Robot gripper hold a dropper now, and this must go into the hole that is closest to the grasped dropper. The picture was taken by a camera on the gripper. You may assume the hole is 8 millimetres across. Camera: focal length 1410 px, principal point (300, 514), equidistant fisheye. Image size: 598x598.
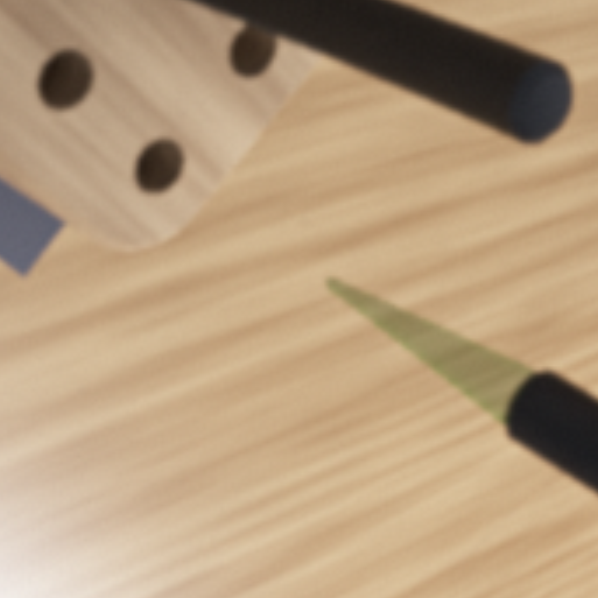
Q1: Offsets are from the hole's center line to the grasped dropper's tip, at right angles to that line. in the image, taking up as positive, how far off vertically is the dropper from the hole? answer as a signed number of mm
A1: -1.6 mm
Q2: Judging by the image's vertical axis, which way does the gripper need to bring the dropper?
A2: Up
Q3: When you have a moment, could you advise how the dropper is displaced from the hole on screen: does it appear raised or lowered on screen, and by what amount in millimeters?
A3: Lowered, 1.6 mm
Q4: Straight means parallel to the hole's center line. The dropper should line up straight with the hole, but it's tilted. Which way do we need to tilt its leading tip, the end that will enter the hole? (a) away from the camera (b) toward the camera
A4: a
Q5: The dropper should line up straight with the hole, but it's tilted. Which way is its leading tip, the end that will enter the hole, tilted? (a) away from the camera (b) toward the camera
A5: b
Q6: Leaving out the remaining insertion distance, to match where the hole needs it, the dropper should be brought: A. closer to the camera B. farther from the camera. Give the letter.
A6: B
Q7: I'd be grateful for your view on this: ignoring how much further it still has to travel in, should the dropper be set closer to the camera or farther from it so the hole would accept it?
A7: farther
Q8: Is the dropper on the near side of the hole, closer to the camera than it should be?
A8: Yes
